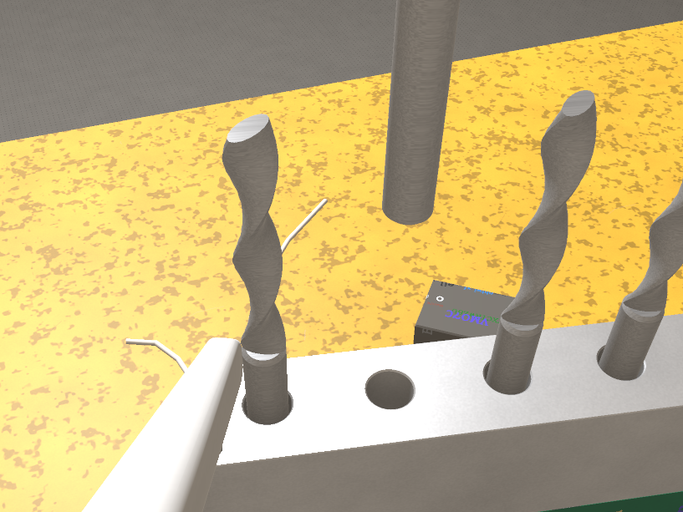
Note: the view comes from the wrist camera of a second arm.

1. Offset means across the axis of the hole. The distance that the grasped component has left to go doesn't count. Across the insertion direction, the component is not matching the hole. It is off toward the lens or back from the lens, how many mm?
Toward the lens, 1 mm.
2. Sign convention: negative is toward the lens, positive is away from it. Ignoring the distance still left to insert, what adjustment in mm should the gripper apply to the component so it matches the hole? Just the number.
1
